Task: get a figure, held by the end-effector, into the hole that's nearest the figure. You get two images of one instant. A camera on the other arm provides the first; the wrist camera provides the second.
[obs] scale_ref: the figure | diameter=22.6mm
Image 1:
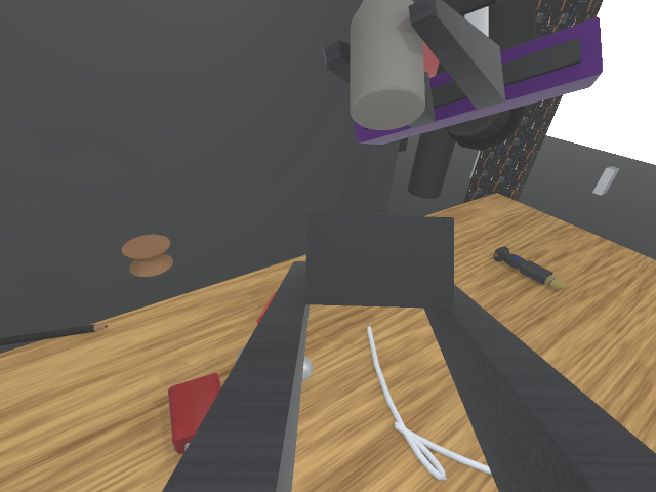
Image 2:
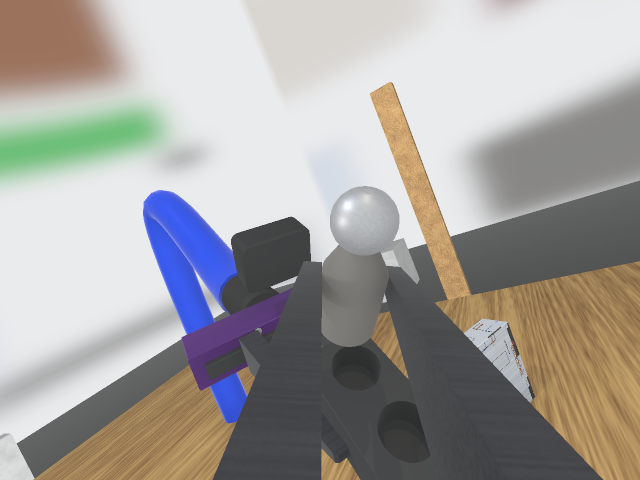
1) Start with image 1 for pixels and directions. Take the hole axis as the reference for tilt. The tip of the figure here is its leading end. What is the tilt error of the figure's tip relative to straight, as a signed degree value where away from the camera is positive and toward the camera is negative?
-5°
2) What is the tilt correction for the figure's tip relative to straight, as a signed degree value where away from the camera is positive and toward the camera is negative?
+5°
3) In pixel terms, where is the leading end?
(386, 112)
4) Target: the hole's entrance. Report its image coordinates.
(363, 225)
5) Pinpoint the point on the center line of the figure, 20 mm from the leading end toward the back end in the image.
(385, 53)
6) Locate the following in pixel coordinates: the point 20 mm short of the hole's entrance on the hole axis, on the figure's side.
(365, 160)
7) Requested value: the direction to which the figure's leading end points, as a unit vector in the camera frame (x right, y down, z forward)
[-0.01, 0.99, -0.17]
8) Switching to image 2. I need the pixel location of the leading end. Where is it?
(346, 321)
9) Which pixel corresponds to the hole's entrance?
(356, 366)
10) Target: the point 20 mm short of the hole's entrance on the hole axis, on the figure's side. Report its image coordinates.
(358, 340)
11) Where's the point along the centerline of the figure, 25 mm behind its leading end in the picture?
(353, 279)
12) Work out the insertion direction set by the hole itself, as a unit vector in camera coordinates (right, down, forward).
[0.01, 0.79, 0.61]
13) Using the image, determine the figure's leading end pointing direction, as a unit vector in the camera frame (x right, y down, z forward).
[-0.05, 0.75, 0.66]
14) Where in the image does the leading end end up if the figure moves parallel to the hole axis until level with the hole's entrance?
(343, 370)
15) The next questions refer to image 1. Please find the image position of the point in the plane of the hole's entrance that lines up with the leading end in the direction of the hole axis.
(385, 225)
